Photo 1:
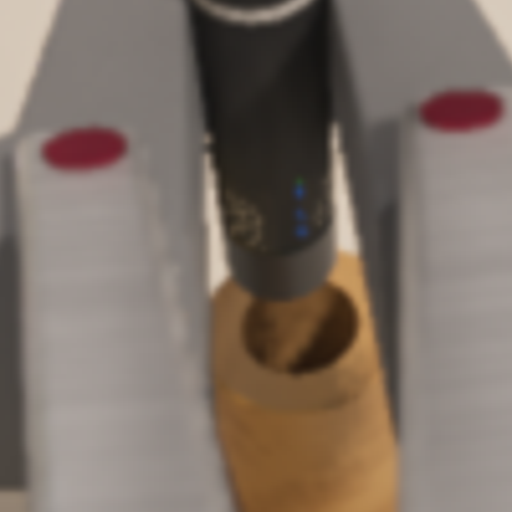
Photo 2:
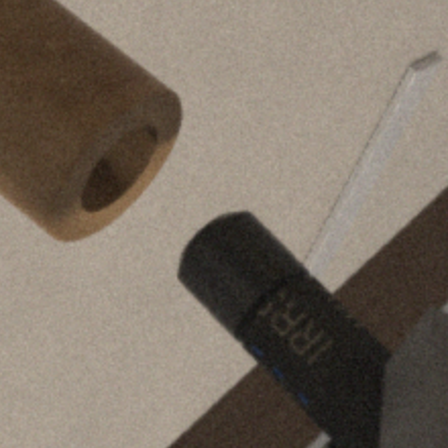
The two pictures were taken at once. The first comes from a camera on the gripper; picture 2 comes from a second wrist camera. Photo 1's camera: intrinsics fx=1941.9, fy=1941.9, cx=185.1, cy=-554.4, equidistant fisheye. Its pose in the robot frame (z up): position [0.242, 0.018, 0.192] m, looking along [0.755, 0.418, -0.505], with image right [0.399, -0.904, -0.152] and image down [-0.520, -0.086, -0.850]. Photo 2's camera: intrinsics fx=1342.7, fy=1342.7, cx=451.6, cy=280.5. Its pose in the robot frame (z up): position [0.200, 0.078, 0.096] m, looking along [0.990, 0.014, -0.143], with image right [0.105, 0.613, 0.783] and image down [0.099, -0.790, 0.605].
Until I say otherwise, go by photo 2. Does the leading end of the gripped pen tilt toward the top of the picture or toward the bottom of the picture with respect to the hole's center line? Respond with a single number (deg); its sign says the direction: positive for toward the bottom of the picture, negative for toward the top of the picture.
-7

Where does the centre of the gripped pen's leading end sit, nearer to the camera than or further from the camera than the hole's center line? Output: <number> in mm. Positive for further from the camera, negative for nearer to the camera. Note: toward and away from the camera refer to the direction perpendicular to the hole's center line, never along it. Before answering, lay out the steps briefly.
Photo 2: leading end at [209, 240], hole at [120, 169]
Photo 1: leading end at [281, 257], hole at [300, 325]
Let g be the gap along the axis, d the offset away from photo 2's camera, and s the offset downward in photo 2
s ≈ 0.1 mm
In photo 2 it looks 10.7 mm out along the axis: 0.93 g + 0.37 d = 10.7
In photo 1 it looks -0.4 mm across the axis (right is positive): 0.58 d + 0.81 s = -0.4
Solving: g = 11.8 mm, d = -0.8 mm
Answer: -0.8

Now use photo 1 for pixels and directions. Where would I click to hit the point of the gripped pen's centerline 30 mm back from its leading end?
[263, 60]

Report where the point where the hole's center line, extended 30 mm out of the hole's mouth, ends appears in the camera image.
[257, 118]

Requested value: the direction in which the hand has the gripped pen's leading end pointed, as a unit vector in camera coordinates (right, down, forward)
[0.08, 0.79, 0.61]

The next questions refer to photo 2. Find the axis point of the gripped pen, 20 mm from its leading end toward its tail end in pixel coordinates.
[351, 385]

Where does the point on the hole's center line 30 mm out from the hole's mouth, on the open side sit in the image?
[356, 356]

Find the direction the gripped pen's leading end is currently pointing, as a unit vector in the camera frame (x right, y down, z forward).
[-0.70, -0.68, 0.22]

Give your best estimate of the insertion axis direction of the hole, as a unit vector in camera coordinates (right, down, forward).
[-0.78, -0.61, 0.14]

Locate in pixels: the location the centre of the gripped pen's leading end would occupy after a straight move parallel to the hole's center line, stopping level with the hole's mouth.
[117, 167]

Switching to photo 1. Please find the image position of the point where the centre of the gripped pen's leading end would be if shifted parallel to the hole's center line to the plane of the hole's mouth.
[297, 331]
